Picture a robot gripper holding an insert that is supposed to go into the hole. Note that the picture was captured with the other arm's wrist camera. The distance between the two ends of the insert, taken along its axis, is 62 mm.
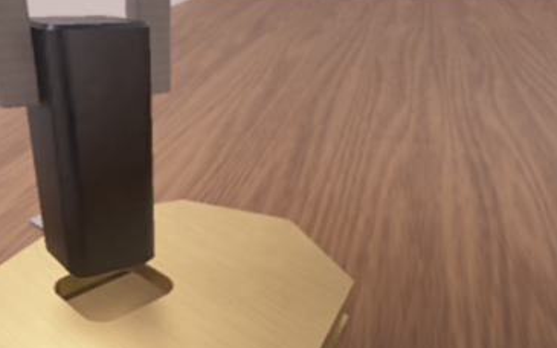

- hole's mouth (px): (113, 285)
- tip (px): (100, 253)
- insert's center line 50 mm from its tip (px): (85, 74)
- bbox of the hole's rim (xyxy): [46, 251, 181, 327]
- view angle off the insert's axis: 65 degrees
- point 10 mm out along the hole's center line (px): (109, 257)
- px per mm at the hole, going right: 3.3
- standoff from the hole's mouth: 9 mm
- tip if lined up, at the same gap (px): (109, 259)
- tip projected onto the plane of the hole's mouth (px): (104, 280)

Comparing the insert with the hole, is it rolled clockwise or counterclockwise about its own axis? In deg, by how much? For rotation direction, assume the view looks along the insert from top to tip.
clockwise, 8 degrees

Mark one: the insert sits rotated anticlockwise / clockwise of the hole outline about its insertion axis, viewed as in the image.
clockwise

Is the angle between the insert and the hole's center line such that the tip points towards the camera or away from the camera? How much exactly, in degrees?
towards, 4 degrees

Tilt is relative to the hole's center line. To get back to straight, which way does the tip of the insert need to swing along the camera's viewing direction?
Away from the camera

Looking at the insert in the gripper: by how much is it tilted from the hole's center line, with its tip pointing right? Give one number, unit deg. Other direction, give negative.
-4

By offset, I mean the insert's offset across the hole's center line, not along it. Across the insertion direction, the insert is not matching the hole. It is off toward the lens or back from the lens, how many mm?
Back from the lens, 4 mm.
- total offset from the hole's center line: 5 mm
